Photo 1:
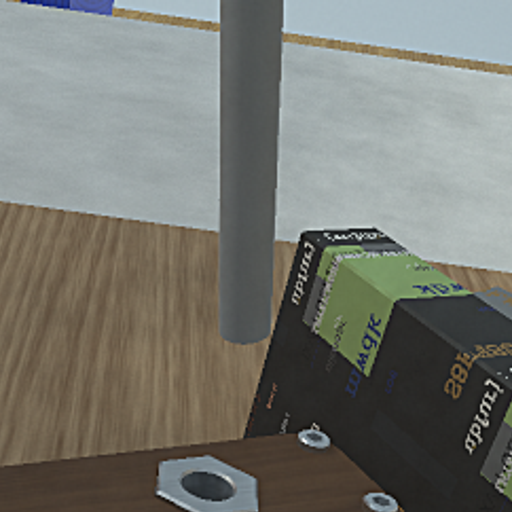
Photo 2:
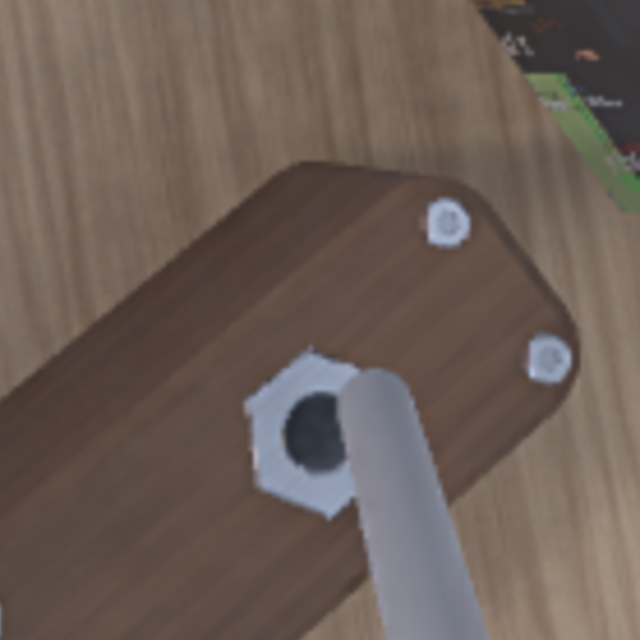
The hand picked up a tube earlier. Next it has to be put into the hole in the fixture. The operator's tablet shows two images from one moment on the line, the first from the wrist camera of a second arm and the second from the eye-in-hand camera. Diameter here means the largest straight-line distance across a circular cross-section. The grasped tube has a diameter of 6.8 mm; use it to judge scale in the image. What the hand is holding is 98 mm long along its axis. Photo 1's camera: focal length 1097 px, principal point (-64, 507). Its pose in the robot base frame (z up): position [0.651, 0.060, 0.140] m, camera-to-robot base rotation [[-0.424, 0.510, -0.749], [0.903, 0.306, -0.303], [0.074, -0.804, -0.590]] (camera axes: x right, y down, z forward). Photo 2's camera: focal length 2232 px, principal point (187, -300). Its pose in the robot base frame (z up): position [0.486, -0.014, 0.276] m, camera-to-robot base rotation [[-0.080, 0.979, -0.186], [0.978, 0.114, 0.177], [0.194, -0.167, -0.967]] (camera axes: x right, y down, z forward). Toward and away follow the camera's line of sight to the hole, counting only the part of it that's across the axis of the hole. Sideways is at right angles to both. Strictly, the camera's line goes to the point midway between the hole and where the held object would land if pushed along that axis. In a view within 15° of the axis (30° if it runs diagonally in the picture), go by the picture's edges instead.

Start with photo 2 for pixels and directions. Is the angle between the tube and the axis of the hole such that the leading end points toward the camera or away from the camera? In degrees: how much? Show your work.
Leading end at (375, 406)
30 mm back along its center line: (408, 531)
If it were straight, that would be at (483, 460)
The difference has a component of 33.4 px toward the camera
At about 12.73 px/mm, that's 33.4 / 12.73 = 2.6 mm
Its tail end leans asin(2.6 / 30) = 5° that way, so its leading end points away from the camera
Answer: Away, 5°
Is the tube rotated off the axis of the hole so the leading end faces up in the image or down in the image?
Up
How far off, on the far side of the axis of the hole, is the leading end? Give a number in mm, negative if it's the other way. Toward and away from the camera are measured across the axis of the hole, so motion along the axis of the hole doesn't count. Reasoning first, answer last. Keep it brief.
Photo 2: leading end at (375, 406), hole at (321, 433)
Photo 1: leading end at (244, 330), hole at (208, 484)
Let g be the gap along the axis, d the offset away from photo 2's camera, and s the offset downward in photo 2
s ≈ -4.5 mm
In photo 2 it looks 3.0 mm out along the axis: 0.29 g + 0.96 d + 0.03 s = 3.0
In photo 1 it looks 21.4 mm out along the axis: 0.84 g - 0.26 d - 0.47 s = 21.4
Solving: g = 21.9 mm, d = -3.4 mm
Answer: -3.4
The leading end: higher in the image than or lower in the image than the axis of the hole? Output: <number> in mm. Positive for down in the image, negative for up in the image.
-4.5
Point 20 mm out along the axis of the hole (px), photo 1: (241, 360)
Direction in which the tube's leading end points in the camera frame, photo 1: [0.17, 0.74, 0.66]
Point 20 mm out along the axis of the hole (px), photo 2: (377, 467)
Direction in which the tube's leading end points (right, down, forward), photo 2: [0.00, 0.00, 1.00]
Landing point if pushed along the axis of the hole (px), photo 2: (314, 376)
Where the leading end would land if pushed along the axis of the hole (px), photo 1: (209, 463)
